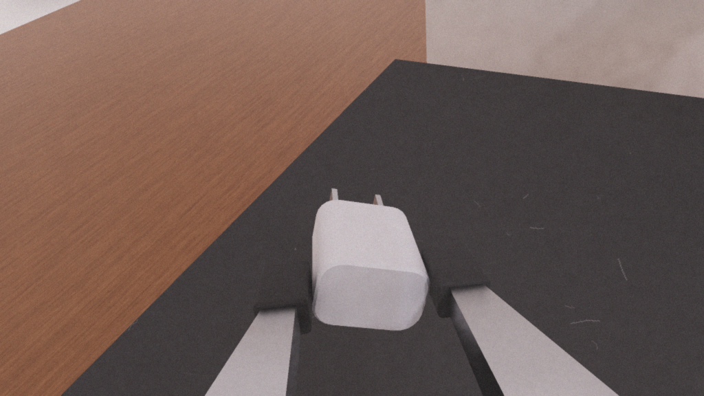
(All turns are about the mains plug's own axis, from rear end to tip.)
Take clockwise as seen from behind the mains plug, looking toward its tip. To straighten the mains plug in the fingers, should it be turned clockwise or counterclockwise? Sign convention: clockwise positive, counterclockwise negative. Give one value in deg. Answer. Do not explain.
-16
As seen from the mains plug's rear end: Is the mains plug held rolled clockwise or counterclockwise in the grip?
Clockwise
